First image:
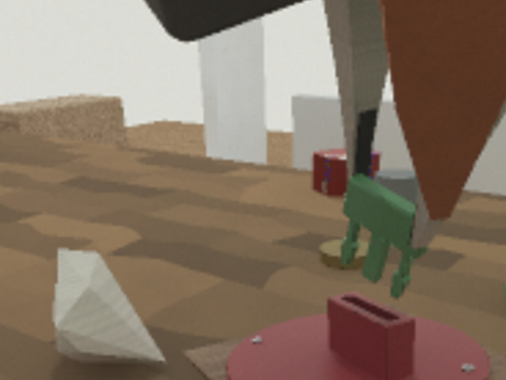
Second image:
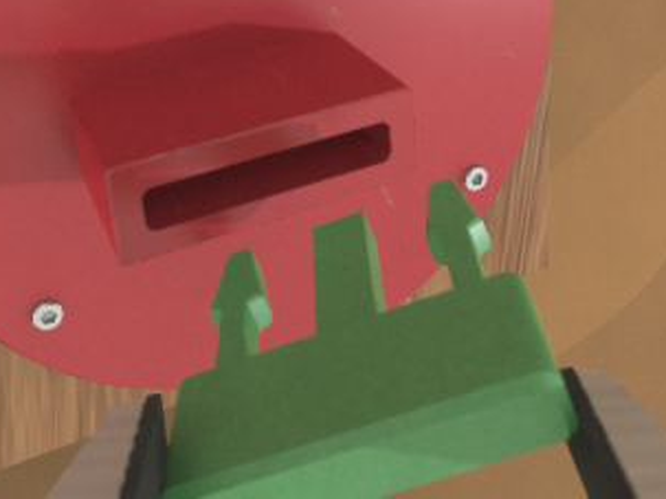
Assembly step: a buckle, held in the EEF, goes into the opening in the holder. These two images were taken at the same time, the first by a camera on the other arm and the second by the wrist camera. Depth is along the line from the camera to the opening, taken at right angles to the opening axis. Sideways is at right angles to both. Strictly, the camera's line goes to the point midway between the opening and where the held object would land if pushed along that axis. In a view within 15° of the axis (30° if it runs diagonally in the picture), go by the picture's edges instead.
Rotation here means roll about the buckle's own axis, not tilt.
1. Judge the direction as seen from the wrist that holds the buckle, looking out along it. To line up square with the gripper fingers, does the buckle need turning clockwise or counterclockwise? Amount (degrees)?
17° clockwise
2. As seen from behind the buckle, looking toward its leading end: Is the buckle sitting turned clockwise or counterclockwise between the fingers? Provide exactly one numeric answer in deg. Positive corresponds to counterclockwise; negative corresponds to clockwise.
17
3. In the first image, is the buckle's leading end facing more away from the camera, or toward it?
away
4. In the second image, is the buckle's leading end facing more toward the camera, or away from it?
away
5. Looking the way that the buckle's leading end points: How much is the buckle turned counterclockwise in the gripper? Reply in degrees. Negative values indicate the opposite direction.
17
